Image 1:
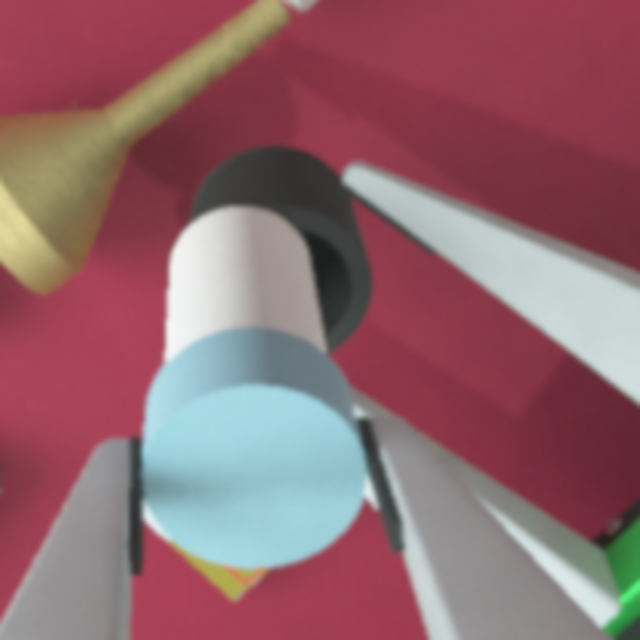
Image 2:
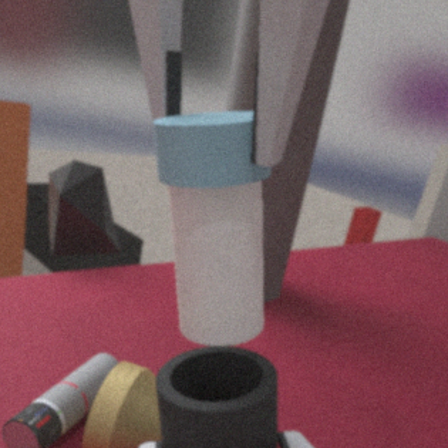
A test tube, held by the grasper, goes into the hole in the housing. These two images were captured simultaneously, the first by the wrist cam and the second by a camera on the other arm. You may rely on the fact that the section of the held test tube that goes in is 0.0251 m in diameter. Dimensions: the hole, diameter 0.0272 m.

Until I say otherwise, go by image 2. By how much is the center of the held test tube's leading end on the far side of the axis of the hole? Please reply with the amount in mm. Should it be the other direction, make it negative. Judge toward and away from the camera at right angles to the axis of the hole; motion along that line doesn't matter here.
+12.4
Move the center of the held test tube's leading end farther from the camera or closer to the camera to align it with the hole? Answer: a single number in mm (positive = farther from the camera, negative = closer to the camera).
-12.4
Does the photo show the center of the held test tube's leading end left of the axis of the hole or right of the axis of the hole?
right
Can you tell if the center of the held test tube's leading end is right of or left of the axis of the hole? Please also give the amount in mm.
2.3 mm right
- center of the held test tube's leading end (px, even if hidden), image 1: (240, 266)
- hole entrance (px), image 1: (281, 290)
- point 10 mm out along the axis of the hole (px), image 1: (284, 316)
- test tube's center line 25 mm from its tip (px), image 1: (244, 339)
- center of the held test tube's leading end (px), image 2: (221, 328)
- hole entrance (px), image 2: (216, 374)
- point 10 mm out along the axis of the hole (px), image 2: (214, 344)
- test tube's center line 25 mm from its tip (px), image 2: (218, 249)
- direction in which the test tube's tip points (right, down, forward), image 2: [0.05, 0.91, 0.41]
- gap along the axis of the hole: 8.6 mm
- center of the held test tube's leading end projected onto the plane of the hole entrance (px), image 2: (223, 353)
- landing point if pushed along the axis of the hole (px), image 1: (238, 245)
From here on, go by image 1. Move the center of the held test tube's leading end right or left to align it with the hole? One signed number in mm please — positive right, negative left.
+7.2
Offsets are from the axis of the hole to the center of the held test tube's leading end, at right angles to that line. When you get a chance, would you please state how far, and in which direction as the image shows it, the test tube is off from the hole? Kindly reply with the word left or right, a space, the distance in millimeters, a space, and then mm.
left 7.2 mm
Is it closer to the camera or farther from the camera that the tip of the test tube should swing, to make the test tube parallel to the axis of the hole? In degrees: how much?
0°
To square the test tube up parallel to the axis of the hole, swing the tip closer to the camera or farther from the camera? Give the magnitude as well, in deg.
0°
